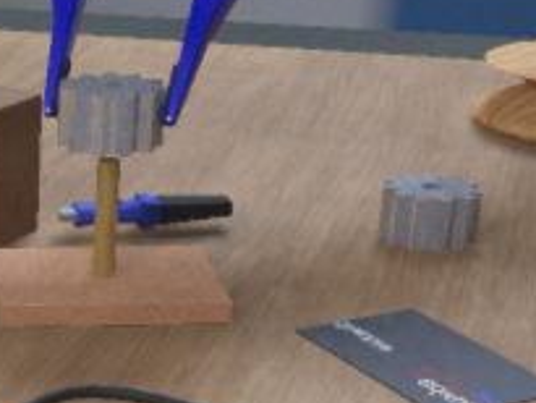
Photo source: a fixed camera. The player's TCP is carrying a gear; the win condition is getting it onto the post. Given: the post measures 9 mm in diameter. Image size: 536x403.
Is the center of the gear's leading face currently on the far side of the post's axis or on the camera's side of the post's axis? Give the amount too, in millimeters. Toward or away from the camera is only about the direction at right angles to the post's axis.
Hard to tell from this view: probably between 1.0 mm to the camera's side and 14.0 mm to the far side. A closer look or another angle would help.
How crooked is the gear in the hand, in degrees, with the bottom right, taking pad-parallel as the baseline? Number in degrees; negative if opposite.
0
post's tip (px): [109, 160]
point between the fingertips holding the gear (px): [107, 118]
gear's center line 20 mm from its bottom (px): [112, 92]
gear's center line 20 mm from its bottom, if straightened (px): [112, 92]
